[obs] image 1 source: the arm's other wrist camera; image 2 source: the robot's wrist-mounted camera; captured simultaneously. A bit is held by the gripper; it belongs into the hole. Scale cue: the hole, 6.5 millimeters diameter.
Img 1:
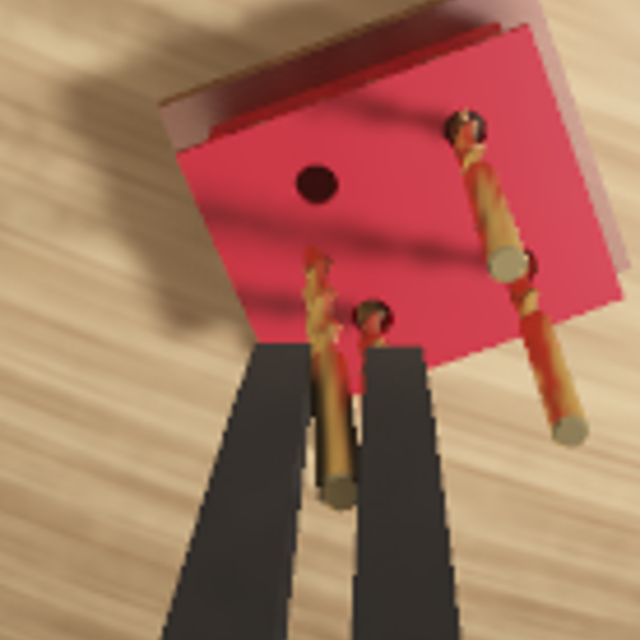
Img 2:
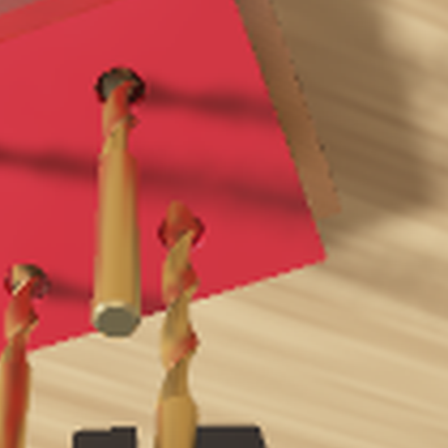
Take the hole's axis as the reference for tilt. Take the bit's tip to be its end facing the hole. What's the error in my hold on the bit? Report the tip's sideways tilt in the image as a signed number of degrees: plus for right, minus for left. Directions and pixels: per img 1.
-3°

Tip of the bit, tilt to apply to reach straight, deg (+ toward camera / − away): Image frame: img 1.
3°

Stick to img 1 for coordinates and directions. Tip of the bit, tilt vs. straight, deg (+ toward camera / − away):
-3°

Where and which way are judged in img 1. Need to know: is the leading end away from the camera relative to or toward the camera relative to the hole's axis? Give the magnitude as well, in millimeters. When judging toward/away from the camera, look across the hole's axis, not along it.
8.4 mm away
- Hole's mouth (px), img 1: [315, 185]
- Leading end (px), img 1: [318, 257]
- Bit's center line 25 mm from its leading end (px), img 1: [324, 322]
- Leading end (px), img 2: [182, 213]
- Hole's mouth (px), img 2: [181, 233]
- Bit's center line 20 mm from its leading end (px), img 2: [180, 306]
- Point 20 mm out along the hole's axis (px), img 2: [187, 315]
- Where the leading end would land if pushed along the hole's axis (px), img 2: [180, 181]
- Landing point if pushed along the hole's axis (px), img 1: [319, 236]

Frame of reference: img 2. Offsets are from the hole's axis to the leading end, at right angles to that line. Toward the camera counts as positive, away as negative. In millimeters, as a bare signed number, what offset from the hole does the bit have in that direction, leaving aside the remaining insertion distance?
8.5

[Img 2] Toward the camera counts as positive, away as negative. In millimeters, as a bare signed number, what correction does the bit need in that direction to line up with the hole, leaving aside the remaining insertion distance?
-8.5
